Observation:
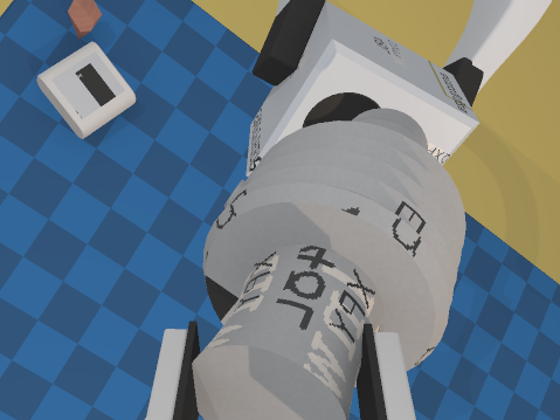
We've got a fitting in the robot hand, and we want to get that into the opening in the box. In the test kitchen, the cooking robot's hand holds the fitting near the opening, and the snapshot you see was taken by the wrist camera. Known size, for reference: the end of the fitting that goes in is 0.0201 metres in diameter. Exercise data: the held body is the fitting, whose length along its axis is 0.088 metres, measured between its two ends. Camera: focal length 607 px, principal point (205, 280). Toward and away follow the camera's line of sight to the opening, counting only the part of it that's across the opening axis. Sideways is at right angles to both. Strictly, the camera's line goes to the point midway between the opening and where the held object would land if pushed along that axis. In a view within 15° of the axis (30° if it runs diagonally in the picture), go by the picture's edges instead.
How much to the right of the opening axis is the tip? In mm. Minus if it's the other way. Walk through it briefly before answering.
Tip at (388, 138), opening at (343, 132)
Gap along the axis ≈ 26.0 mm
Pushed straight in, it lands at (375, 94)
Its miss has a component of 39.3 px to the right
Scale that way ≈ 3.71 px/mm
Offset = 39.3 / 3.71 = 10.6 mm
=> +10.6
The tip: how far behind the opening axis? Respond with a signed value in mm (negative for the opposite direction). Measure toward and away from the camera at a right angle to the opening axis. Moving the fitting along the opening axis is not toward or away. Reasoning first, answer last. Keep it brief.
Tip at (388, 138), opening at (343, 132)
Gap along the axis ≈ 26.0 mm
Pushed straight in, it lands at (375, 94)
Its miss has a component of 27.7 px toward the viewer
Scale that way ≈ 3.27 px/mm
Offset = 27.7 / 3.27 = 8.5 mm
=> -8.5
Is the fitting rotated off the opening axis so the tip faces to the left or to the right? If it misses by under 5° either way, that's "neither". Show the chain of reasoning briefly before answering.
Tip at (388, 138)
50 mm back along its center line: (334, 255)
If it were straight, that would be at (424, 265)
The difference has a component of 85.9 px to the left
At about 5.68 px/mm, that's 85.9 / 5.68 = 15.1 mm
Its rear end leans asin(15.1 / 50) = 18° that way, so its tip points to the right
=> Right
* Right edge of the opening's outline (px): (384, 121)
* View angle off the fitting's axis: 27°
